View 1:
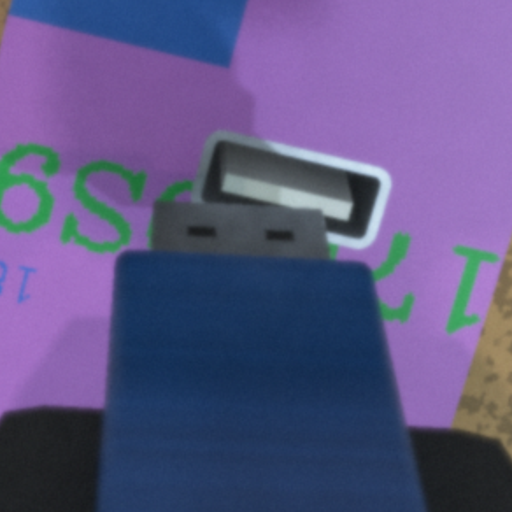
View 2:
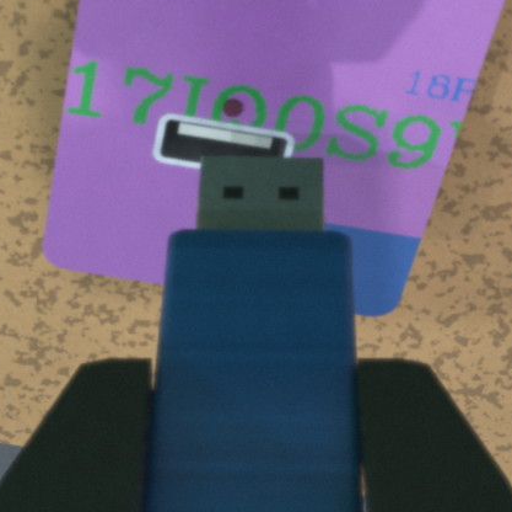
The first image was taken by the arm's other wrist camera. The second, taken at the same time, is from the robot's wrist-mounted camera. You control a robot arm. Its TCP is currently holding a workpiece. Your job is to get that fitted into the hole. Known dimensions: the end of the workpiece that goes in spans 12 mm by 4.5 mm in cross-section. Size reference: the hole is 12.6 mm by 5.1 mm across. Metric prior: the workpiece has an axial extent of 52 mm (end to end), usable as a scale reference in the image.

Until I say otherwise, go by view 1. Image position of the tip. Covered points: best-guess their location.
(236, 233)
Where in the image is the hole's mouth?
(290, 189)
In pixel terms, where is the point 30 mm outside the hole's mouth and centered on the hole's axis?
(316, 368)
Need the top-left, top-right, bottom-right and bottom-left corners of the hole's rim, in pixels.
(216, 138), (383, 178), (364, 240), (198, 201)
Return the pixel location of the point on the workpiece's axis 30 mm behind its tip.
(250, 429)
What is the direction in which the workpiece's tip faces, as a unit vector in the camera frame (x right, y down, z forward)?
[-0.03, -0.27, 0.96]
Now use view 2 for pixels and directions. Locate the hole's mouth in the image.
(223, 147)
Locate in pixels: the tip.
(262, 172)
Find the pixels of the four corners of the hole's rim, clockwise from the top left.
(166, 118), (288, 138), (278, 175), (159, 156)
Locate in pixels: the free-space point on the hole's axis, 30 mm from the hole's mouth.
(210, 366)
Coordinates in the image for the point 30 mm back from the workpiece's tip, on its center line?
(255, 406)
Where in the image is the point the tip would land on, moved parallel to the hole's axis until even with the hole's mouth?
(263, 137)
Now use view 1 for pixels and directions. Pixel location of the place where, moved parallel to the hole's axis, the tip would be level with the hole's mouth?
(234, 204)
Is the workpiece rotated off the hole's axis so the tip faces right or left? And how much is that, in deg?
0°
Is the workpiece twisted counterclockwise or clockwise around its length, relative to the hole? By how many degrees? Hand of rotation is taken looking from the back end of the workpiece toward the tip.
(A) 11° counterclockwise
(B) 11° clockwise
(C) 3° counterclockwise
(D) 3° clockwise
A
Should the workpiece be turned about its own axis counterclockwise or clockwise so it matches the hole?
clockwise
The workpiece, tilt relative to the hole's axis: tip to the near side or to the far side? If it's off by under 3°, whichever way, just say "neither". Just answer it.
neither
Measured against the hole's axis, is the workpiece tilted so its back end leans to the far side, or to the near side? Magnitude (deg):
0°
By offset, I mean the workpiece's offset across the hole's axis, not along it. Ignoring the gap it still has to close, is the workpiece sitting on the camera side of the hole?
No
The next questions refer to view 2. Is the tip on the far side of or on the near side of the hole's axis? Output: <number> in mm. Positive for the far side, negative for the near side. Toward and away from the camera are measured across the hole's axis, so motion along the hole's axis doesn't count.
-2
